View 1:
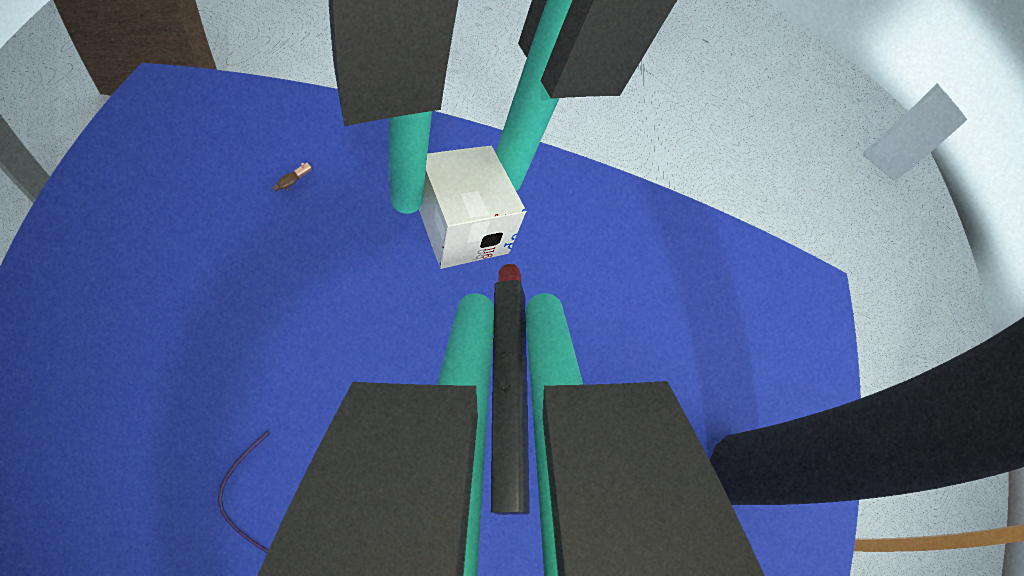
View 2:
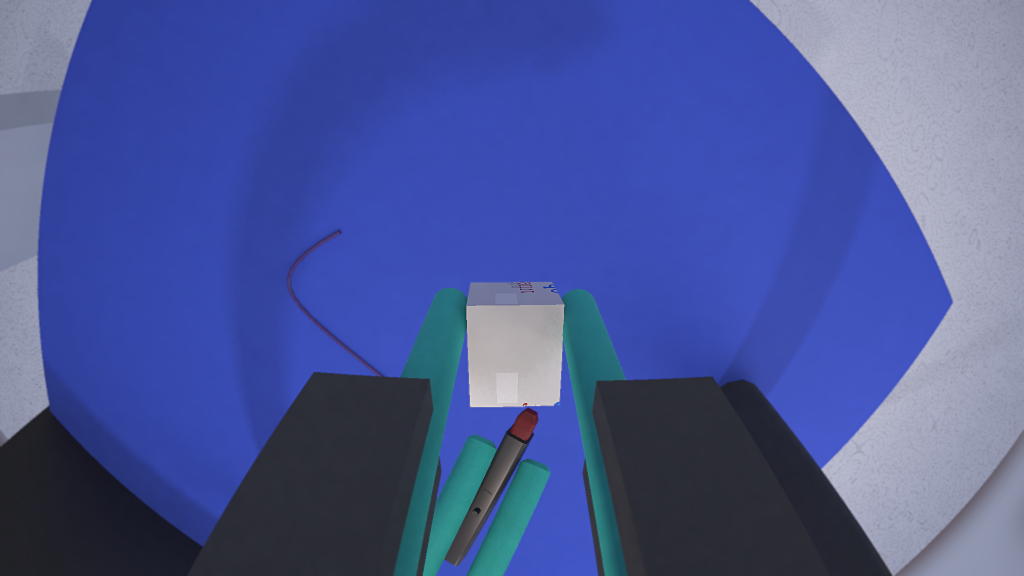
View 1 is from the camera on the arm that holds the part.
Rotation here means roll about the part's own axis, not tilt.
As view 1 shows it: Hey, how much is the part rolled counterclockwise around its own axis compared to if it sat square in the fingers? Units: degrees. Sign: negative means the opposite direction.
11
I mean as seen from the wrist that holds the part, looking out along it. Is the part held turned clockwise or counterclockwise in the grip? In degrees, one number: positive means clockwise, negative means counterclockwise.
-11
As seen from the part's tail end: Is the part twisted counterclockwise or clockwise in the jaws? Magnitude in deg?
counterclockwise, 11 degrees
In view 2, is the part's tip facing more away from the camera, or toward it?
toward
